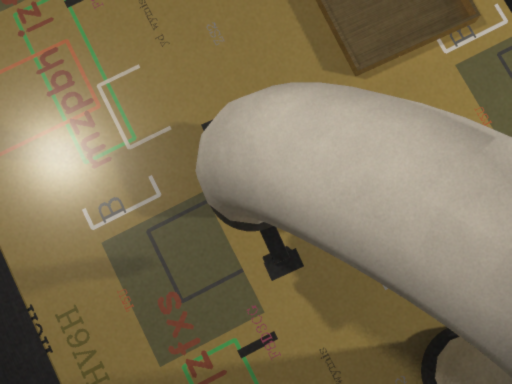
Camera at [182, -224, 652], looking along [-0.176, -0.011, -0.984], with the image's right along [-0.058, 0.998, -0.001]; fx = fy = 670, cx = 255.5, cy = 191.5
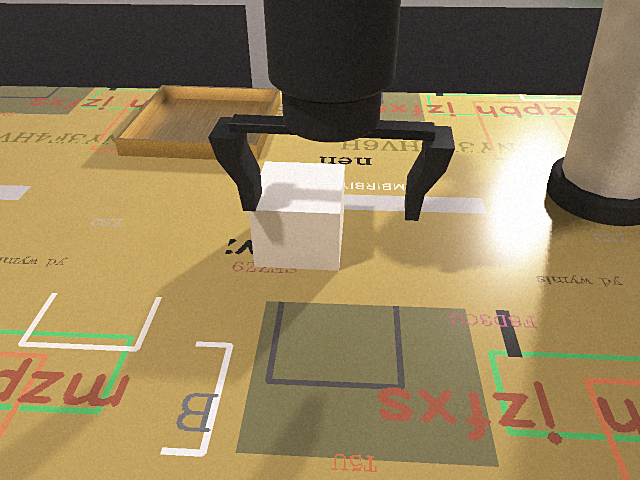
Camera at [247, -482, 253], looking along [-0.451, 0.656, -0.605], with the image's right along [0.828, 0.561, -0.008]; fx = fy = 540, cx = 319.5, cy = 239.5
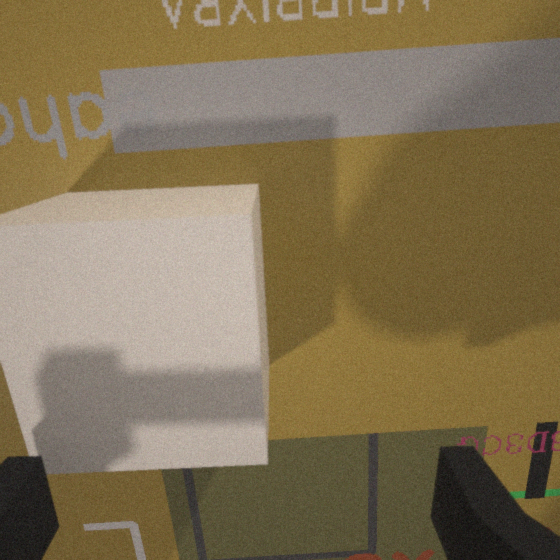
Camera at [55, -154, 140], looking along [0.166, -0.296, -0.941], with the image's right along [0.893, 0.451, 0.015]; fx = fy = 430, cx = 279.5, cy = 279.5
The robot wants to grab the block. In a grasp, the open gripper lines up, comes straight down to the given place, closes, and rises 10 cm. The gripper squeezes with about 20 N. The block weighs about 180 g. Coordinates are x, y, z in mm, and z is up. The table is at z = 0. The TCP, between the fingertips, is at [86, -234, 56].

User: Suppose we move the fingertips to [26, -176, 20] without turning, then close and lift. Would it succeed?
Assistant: No

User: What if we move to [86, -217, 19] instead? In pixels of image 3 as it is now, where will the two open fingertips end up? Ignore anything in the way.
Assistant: [123, 361] and [422, 355]

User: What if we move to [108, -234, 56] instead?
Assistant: [134, 521] and [504, 512]

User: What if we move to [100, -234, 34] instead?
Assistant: [131, 449] and [447, 442]

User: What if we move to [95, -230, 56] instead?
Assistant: [89, 494] and [472, 484]
